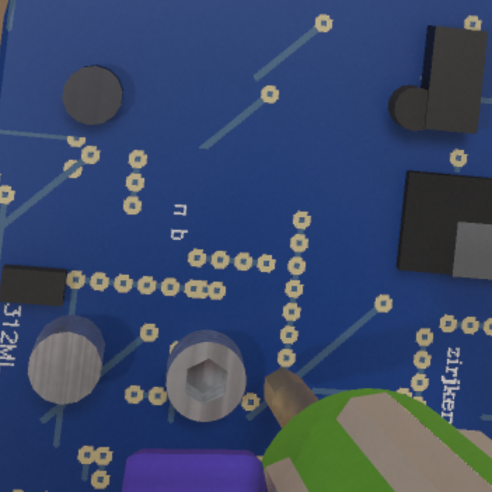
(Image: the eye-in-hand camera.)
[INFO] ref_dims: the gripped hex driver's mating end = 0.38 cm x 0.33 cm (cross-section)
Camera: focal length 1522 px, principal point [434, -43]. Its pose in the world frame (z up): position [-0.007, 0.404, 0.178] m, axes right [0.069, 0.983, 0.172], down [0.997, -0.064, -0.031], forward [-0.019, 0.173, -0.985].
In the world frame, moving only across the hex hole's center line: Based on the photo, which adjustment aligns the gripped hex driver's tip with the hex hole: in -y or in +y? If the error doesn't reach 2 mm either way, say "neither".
-y
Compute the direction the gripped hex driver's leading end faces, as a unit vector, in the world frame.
[0.09, -0.04, -1.00]
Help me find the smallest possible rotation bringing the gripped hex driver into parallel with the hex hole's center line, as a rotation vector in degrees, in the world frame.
[2, 5, 0]
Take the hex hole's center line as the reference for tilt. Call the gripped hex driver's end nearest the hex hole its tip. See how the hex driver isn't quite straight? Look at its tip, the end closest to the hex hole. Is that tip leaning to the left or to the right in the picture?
Left
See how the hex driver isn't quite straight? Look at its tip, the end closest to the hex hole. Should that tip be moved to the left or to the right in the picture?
Right
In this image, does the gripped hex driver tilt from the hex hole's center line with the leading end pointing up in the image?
no
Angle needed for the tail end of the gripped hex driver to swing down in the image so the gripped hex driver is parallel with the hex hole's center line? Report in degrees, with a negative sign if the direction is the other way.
+5.3
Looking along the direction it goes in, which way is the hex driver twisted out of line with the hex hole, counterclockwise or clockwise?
It's twisted 4.6° counterclockwise out of line.
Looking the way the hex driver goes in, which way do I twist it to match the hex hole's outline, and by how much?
Clockwise, 4.6°
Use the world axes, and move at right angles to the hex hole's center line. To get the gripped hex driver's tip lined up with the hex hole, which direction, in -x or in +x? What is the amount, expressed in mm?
-x, 1 mm
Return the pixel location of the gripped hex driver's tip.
[281, 387]
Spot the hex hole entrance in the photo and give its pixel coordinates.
[206, 381]
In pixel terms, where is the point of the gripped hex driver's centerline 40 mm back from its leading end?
[343, 475]
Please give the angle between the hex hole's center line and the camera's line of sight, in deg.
13.7°
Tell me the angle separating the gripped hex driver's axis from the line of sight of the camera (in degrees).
10.5°
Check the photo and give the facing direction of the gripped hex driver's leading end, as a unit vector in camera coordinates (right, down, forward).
[-0.20, 0.12, 0.97]
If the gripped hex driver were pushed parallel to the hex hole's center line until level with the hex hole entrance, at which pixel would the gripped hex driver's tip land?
[279, 379]
